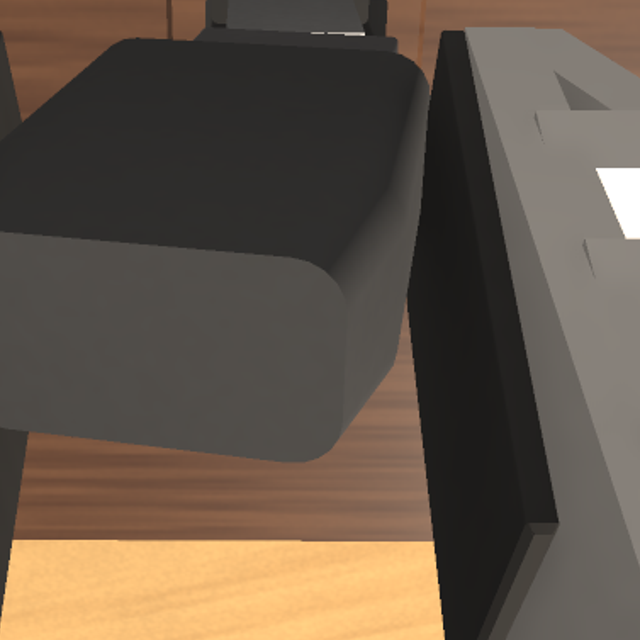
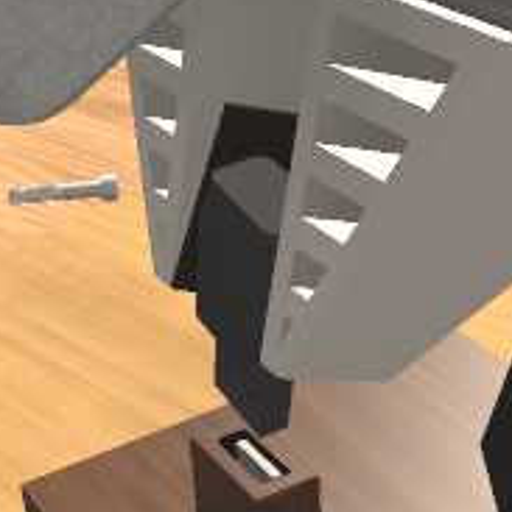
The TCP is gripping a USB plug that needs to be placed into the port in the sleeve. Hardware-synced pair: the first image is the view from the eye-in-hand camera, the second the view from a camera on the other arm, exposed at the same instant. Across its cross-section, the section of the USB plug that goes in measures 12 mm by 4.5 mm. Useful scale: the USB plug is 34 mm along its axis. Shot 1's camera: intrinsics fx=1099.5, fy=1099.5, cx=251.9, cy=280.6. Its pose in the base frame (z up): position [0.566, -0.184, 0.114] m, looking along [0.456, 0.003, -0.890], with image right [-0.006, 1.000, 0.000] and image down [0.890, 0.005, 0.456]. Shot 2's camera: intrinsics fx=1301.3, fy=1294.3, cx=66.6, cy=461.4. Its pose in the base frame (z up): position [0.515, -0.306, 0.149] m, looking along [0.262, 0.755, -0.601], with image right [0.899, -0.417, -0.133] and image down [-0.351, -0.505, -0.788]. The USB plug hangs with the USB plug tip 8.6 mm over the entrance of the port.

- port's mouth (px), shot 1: (295, 32)
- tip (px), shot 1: (298, 67)
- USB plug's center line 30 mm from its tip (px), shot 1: (170, 292)
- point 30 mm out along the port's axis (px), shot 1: (319, 205)
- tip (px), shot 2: (250, 405)
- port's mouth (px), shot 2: (252, 455)
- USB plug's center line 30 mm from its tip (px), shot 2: (265, 224)
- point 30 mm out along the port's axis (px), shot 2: (241, 264)
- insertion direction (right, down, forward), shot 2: [0.13, 0.79, 0.60]
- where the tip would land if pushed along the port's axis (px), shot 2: (253, 456)
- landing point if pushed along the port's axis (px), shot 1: (294, 31)
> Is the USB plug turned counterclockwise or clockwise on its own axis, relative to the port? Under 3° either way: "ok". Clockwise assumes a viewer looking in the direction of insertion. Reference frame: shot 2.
ok
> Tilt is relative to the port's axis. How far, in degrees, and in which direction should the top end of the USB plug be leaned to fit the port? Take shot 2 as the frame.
6° to the left
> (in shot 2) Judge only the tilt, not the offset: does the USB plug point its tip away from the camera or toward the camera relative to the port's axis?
away
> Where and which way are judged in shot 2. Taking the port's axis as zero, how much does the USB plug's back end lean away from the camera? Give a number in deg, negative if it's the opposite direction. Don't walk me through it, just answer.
-10
